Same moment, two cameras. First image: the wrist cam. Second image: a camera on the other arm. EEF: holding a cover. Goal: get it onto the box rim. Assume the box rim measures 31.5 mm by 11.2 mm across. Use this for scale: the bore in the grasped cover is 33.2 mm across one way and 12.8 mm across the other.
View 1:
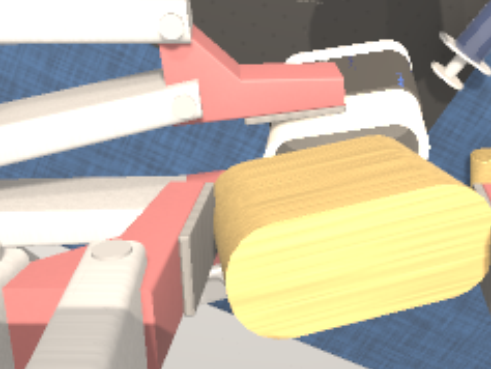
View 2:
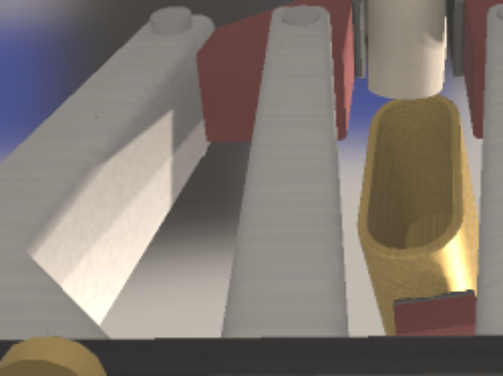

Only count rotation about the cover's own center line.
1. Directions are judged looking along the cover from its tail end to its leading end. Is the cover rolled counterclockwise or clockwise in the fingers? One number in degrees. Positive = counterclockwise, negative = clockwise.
9

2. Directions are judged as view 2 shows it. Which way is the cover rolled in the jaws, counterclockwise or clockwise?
Clockwise
